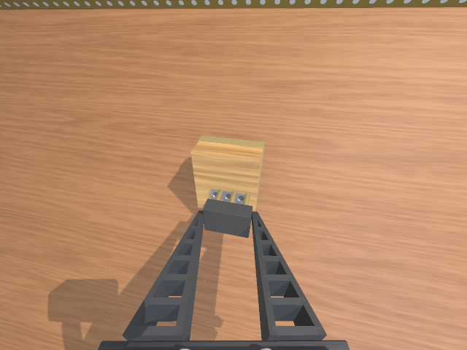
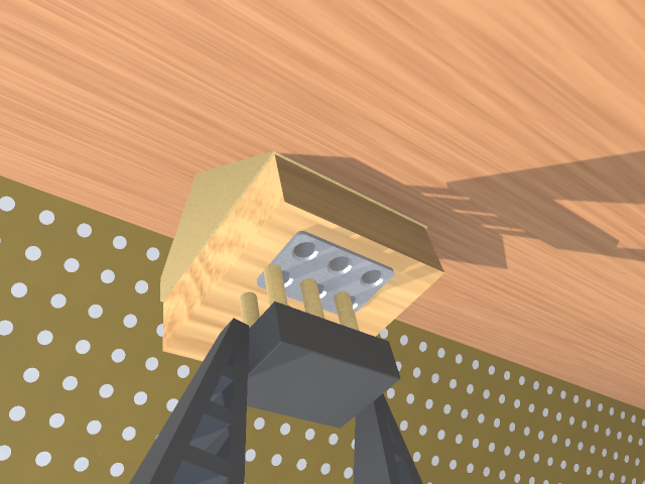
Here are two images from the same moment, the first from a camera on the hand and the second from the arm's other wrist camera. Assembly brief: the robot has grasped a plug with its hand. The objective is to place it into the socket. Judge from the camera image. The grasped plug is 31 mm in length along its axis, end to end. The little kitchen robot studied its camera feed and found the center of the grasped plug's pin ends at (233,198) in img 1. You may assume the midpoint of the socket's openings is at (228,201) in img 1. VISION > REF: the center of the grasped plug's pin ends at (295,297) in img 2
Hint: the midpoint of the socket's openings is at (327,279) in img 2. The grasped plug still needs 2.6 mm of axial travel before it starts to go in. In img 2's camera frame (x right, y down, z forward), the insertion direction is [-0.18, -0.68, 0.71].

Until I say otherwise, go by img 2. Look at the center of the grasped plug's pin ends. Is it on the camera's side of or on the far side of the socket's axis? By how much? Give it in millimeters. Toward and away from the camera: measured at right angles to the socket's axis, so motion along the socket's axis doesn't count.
Far side, 1.7 mm

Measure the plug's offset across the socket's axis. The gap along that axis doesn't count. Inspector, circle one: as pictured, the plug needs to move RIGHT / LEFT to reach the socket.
Right

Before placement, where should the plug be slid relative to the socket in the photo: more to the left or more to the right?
It should be slid more to the right.

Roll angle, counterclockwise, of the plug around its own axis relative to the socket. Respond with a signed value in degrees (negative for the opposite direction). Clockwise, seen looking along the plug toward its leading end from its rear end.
-1

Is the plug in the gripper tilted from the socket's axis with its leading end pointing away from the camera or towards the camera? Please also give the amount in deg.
0°
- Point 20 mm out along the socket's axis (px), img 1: (223,217)
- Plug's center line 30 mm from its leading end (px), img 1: (226,223)
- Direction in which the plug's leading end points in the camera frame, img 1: [0.20, -0.58, 0.79]
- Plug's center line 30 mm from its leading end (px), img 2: (313,388)
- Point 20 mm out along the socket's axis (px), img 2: (341,335)
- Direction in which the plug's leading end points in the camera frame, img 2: [-0.18, -0.68, 0.71]
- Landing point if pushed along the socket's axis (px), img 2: (294,290)
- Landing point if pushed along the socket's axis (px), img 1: (234,196)

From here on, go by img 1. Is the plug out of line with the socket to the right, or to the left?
right

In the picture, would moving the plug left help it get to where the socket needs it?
Yes
